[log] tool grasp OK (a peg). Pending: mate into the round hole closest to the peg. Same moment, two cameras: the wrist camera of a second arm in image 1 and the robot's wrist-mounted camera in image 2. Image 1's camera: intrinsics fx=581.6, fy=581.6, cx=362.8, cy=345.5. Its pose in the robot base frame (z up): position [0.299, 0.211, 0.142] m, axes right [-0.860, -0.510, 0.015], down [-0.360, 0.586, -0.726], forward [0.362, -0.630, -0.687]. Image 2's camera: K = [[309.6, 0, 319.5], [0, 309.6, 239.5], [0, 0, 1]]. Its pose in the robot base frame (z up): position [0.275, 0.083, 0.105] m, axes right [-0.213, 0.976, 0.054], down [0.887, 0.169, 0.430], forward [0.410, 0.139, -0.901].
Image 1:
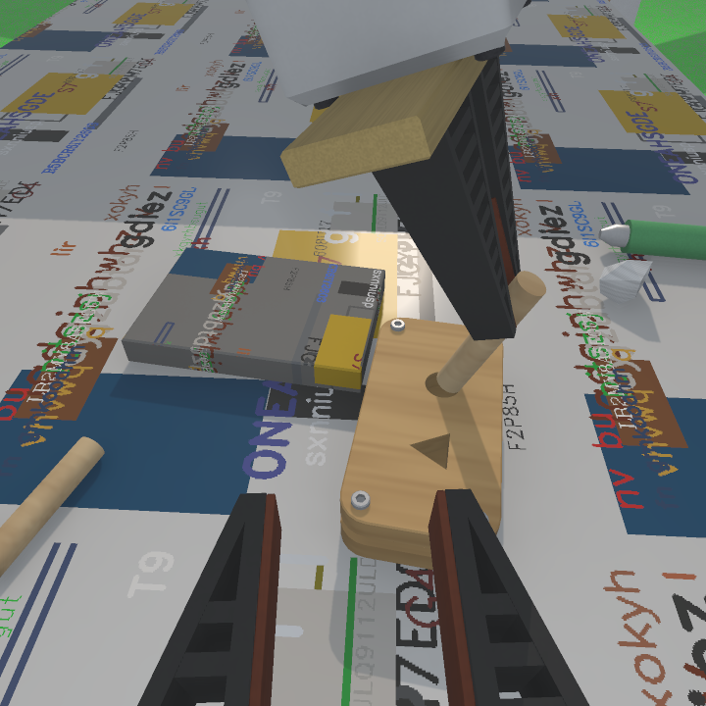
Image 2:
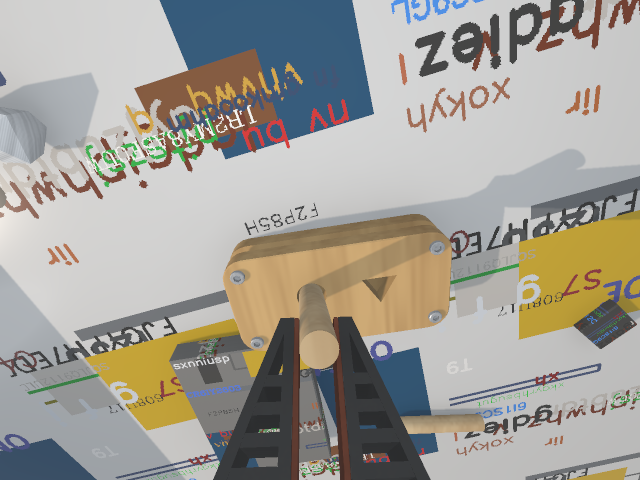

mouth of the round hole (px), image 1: (442,384)
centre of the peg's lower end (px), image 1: (449,381)
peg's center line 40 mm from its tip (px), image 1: (524,291)
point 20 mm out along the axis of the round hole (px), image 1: (450,333)
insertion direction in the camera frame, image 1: [-0.02, 0.73, 0.69]
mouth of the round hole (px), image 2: (311,296)
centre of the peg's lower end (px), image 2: (311,294)
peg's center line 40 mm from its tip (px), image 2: (318,343)
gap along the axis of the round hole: 1.6 mm
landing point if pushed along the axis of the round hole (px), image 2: (310,292)
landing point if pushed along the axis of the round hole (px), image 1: (448,385)

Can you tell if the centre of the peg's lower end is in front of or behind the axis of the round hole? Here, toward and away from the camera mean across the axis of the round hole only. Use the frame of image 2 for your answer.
in front

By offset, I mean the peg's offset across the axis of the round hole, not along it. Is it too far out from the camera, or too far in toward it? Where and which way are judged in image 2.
Too far in toward the camera, 1.7 mm.

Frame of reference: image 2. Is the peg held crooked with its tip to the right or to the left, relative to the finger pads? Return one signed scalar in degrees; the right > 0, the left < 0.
-1

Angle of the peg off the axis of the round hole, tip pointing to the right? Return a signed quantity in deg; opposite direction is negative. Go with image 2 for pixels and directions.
-2

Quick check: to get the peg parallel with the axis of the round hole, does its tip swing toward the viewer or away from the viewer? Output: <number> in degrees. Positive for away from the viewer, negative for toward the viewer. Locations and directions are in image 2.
-21

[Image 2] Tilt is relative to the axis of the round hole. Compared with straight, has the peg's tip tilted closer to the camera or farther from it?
Farther from the camera.
